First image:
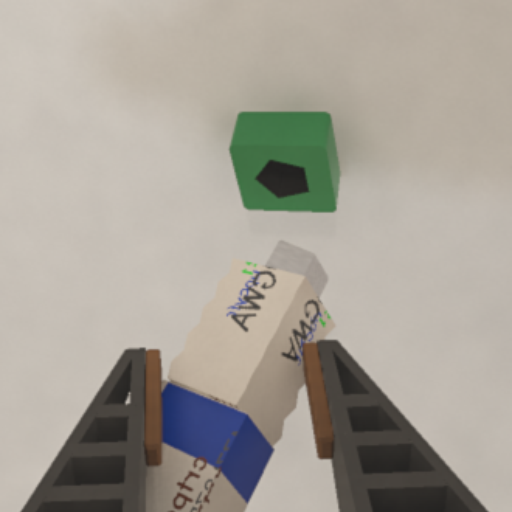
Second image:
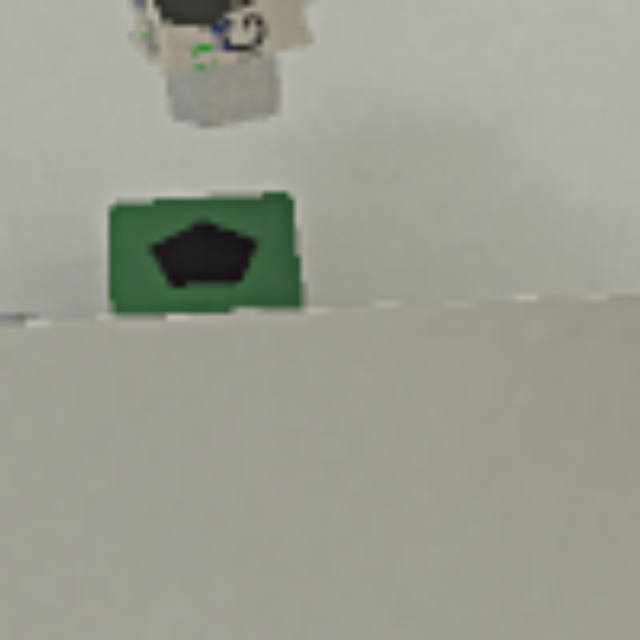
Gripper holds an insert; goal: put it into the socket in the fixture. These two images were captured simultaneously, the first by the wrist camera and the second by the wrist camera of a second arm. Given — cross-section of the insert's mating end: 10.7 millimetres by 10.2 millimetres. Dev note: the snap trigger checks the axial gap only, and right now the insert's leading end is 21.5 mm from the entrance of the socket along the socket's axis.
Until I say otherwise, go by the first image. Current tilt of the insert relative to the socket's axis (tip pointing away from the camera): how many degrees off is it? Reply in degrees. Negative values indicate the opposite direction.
-11.9

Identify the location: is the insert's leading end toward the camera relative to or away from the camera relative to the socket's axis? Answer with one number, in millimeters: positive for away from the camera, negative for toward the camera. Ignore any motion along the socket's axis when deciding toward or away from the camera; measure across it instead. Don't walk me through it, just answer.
-4.4

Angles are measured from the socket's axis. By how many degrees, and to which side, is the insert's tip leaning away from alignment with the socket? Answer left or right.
18.0 degrees, right

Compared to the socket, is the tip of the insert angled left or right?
Right.

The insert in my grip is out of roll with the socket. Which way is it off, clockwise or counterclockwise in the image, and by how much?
Counterclockwise, by 14.0°.

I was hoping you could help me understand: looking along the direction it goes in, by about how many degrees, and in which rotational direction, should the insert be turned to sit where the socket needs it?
14.0° clockwise

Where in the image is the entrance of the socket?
[283, 179]

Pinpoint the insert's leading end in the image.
[300, 260]

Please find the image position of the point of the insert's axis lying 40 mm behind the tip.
[182, 479]

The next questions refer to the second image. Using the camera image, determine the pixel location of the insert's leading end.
[232, 111]

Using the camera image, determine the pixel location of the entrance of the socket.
[204, 255]

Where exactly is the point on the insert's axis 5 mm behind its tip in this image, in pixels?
[224, 60]

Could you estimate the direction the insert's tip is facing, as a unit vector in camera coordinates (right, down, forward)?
[0.13, 0.97, 0.21]

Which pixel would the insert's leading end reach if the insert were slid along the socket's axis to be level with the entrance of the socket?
[237, 294]

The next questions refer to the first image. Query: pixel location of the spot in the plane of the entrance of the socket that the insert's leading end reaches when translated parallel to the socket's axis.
[313, 169]
